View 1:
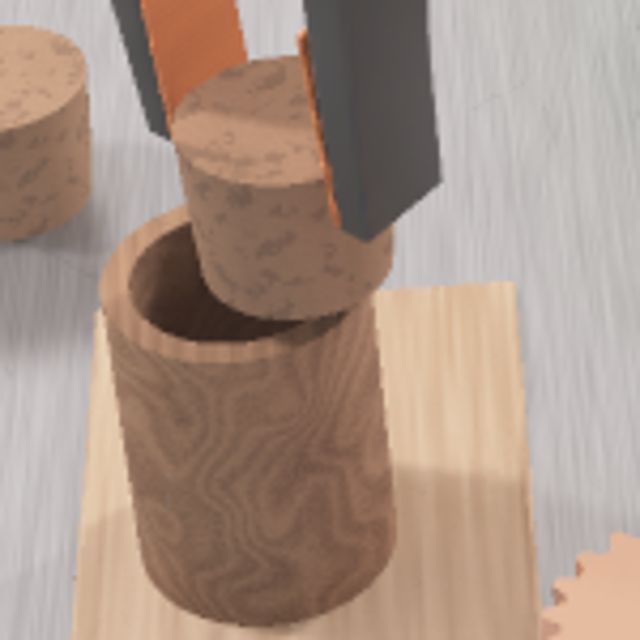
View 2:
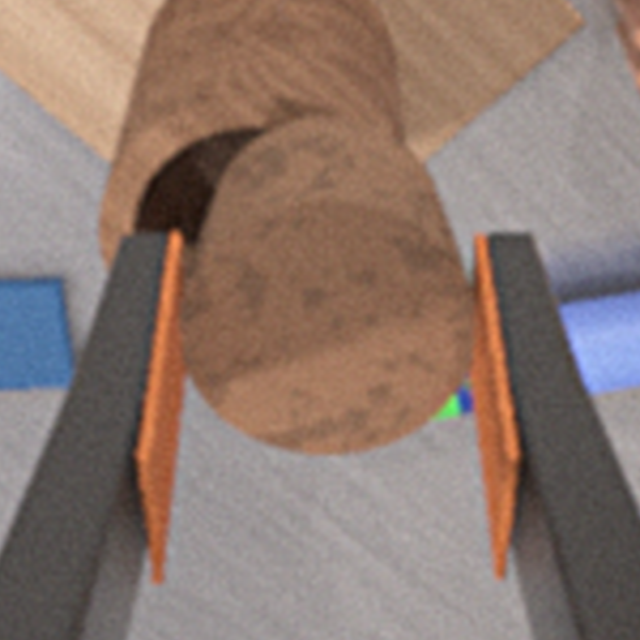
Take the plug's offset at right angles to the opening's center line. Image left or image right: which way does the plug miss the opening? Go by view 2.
Image right

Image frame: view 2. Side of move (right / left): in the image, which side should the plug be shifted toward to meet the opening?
Left

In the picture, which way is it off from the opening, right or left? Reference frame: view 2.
right

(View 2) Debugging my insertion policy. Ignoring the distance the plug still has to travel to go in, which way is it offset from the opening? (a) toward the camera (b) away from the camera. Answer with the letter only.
a
